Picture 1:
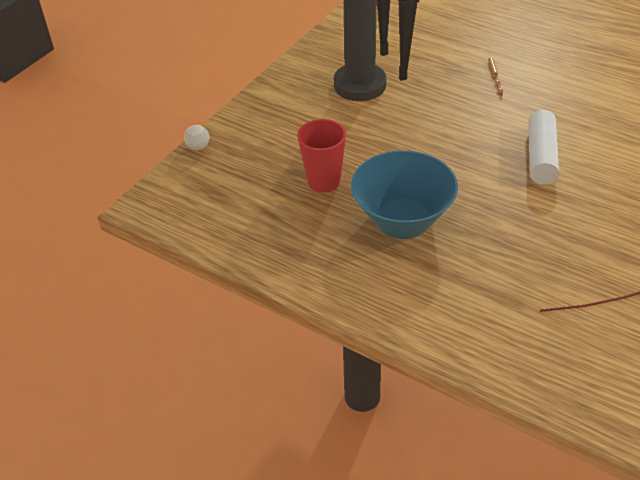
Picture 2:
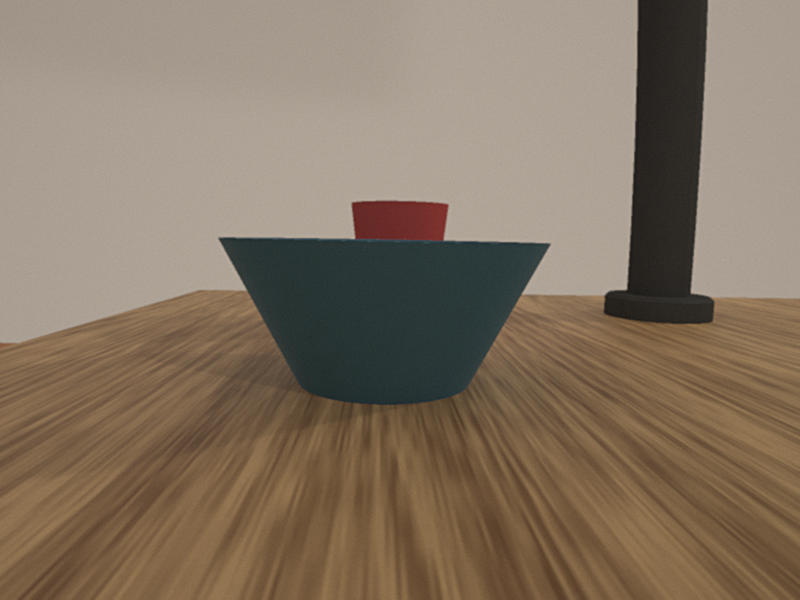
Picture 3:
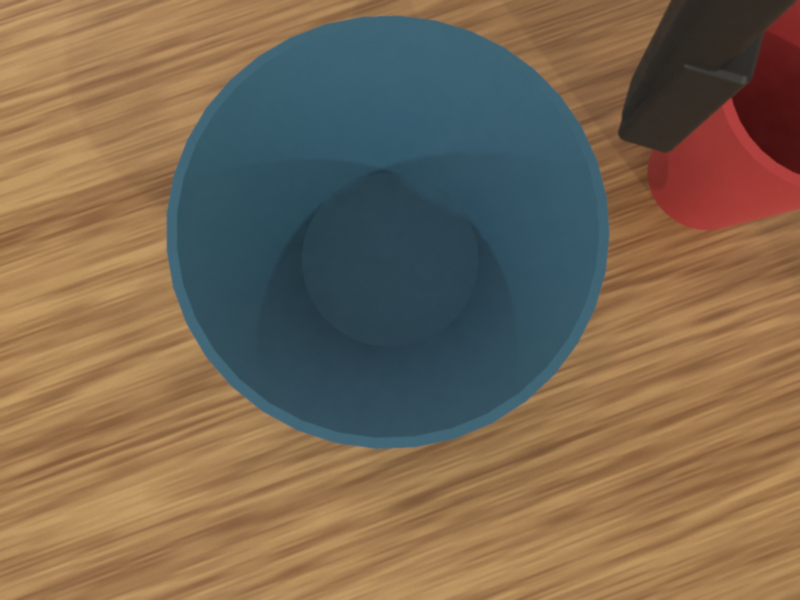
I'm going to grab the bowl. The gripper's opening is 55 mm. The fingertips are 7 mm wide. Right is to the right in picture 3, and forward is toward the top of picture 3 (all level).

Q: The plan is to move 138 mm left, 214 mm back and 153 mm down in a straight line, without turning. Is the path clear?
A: Yes
